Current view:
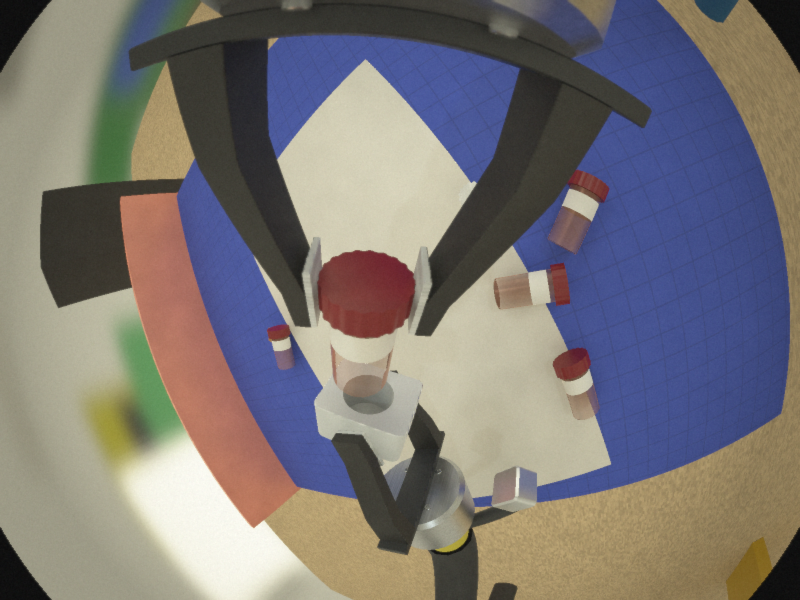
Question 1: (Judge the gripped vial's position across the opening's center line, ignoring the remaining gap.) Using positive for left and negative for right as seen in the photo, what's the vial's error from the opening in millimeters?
+5 mm

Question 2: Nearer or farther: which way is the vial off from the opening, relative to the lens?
Nearer

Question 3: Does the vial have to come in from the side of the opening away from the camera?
No

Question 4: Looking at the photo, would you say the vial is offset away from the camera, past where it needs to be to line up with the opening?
No

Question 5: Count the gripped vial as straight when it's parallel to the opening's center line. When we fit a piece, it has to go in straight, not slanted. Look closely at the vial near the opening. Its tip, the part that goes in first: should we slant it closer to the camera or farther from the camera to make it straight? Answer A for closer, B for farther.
A

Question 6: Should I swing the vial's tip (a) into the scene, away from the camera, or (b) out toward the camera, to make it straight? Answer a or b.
b
